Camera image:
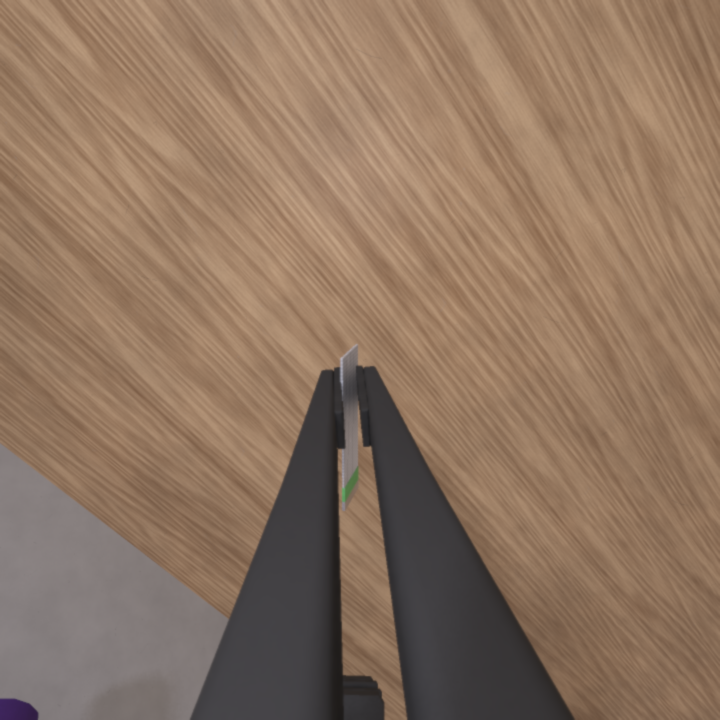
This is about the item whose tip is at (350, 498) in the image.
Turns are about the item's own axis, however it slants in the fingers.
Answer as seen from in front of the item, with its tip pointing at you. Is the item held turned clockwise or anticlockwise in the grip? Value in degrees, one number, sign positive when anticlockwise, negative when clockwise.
23

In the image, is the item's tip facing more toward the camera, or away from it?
Away
